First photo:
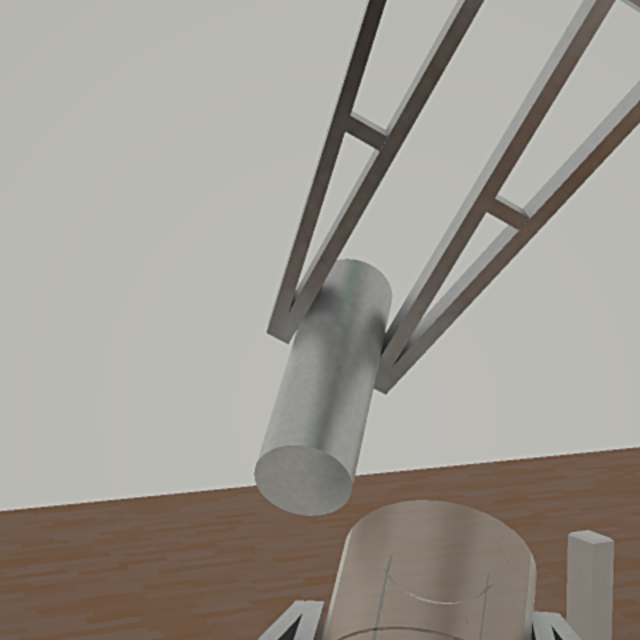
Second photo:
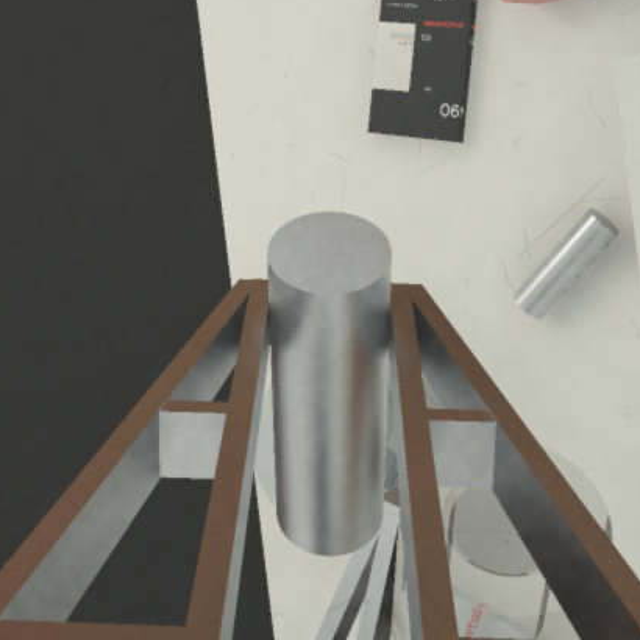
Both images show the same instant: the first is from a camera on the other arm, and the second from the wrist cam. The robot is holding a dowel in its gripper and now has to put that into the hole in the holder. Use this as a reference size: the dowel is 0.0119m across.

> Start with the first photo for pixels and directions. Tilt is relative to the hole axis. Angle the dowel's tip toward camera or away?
away

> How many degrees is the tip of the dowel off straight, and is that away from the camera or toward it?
2°, toward the camera

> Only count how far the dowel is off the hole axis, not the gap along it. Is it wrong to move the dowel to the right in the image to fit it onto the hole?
No

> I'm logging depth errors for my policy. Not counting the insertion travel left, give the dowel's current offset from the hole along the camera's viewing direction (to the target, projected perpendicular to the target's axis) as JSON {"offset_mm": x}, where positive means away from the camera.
{"offset_mm": -7.4}

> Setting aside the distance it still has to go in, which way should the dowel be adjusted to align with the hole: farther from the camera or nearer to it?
Farther

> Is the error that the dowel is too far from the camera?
No

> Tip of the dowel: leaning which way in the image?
Right

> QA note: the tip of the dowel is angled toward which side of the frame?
Right

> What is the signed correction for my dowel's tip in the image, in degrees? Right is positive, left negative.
-2°
